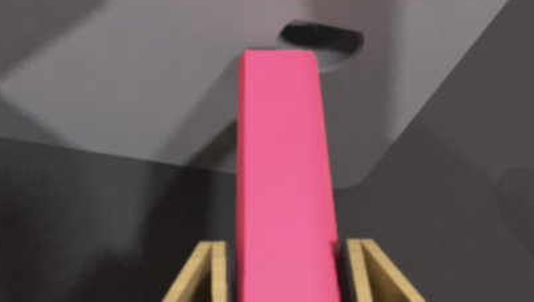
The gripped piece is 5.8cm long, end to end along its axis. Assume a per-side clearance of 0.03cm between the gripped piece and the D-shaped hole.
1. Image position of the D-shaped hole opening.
(318, 44)
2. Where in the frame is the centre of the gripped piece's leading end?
(277, 65)
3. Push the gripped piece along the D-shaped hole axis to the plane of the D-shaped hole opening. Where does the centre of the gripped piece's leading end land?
(276, 57)
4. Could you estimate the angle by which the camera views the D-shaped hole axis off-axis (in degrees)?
48°
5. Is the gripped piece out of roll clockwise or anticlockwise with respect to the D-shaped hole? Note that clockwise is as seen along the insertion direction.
anticlockwise
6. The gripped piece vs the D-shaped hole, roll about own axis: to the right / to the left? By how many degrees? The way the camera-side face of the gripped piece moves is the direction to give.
left, 17°
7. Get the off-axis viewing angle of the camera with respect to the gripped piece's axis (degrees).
46°
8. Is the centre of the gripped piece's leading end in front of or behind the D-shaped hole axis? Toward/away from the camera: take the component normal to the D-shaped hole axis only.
behind
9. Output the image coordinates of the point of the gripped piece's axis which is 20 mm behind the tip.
(282, 161)
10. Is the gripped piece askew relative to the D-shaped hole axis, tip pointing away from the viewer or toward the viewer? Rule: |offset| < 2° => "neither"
away
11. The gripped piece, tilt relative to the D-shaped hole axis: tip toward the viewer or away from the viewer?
away
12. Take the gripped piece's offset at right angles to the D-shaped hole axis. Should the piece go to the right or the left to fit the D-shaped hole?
It should go to the right.
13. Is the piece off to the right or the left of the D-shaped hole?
It's off to the left.
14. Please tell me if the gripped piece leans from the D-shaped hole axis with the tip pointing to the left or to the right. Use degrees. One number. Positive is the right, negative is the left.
1
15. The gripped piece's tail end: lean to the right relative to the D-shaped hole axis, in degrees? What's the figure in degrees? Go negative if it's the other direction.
-1
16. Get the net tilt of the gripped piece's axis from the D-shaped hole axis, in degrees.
4°
